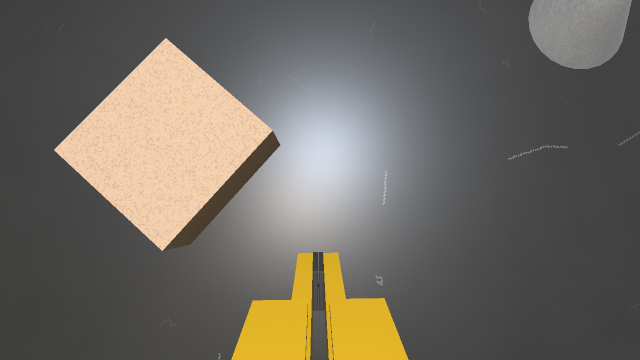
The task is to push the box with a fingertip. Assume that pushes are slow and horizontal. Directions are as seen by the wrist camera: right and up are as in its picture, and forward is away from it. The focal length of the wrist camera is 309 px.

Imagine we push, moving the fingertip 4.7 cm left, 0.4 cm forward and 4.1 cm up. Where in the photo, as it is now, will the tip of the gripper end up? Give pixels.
(212, 174)

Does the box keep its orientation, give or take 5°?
Yes

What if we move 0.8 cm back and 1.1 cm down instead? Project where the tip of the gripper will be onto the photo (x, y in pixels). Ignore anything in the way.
(318, 301)

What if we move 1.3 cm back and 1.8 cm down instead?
(318, 323)

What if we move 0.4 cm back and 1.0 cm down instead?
(317, 294)

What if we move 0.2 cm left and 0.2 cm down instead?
(313, 273)
